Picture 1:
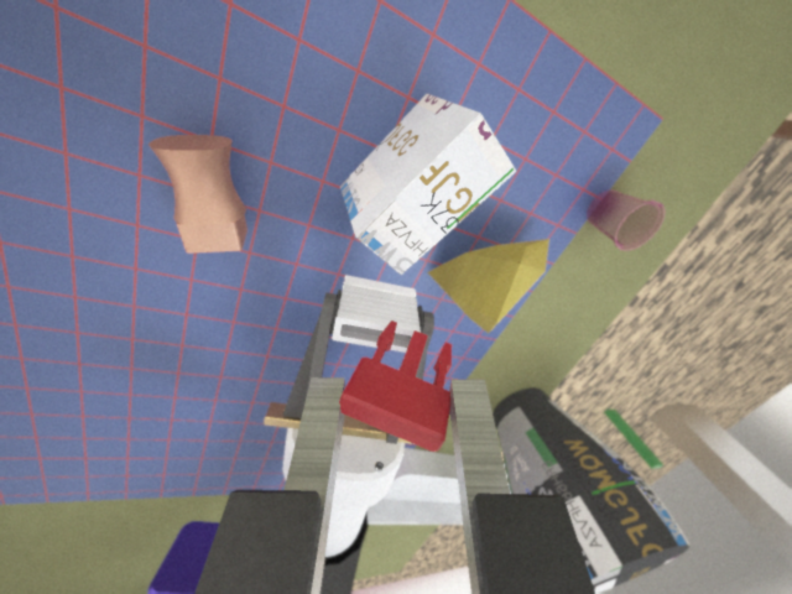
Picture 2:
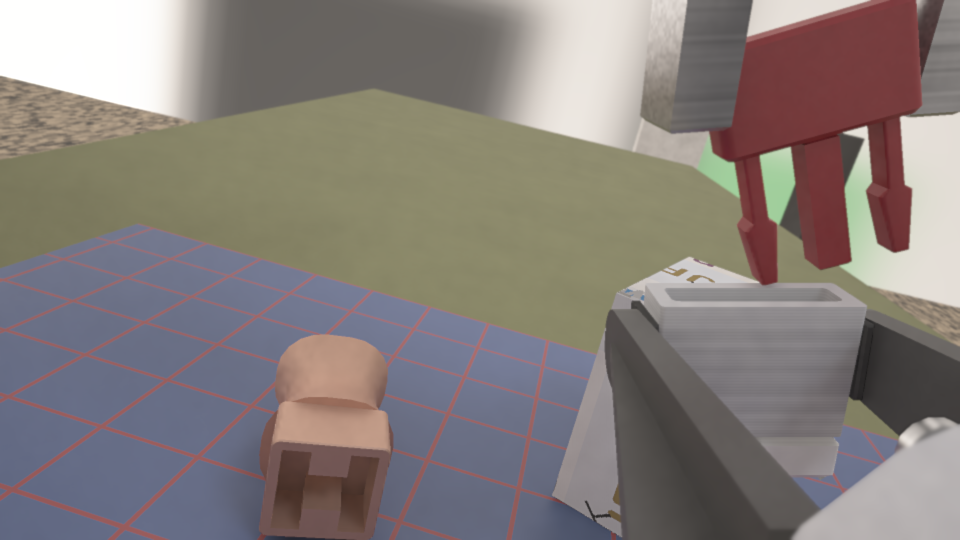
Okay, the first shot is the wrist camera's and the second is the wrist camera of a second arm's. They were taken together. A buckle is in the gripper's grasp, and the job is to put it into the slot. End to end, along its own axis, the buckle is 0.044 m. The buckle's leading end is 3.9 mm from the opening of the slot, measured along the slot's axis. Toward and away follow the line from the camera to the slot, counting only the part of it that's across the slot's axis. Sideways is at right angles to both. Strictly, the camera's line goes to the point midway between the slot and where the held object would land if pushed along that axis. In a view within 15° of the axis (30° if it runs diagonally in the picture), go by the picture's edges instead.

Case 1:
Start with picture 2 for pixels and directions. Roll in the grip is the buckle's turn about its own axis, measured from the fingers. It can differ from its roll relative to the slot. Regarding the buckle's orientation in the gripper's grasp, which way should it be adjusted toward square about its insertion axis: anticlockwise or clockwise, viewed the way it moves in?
Anticlockwise
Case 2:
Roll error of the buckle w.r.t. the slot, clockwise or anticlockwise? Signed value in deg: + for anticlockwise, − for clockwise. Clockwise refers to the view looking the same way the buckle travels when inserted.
-1.7
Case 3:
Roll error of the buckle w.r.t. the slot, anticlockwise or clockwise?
Clockwise
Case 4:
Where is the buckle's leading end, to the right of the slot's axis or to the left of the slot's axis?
Right
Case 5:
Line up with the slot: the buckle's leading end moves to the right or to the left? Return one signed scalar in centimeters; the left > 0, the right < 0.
1.17
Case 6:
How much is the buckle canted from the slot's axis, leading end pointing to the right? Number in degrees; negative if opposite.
13.8
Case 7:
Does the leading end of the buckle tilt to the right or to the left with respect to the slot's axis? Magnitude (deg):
Right, 13.8°
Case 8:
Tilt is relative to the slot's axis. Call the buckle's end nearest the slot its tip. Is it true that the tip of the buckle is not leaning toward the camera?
Yes
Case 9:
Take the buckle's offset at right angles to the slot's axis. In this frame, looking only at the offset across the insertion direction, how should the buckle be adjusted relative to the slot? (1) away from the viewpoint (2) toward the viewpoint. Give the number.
2
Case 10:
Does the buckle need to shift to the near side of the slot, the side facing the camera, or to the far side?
near
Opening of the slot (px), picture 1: x=376, y=336
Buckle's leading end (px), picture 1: x=419, y=337
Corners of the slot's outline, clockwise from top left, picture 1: x=341, y=323, x=413, y=336, x=408, y=348, x=339, y=336
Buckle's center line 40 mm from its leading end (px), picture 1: x=392, y=416
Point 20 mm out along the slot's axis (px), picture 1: x=374, y=371
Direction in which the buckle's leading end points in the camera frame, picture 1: [0.26, -0.50, 0.83]
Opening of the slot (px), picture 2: x=751, y=294
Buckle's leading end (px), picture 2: x=828, y=262
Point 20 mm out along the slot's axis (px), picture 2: x=766, y=184
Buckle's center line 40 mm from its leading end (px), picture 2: x=803, y=45
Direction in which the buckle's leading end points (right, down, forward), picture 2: [0.28, 0.90, 0.33]
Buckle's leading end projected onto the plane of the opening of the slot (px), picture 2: x=824, y=282
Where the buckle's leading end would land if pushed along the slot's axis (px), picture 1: x=418, y=331
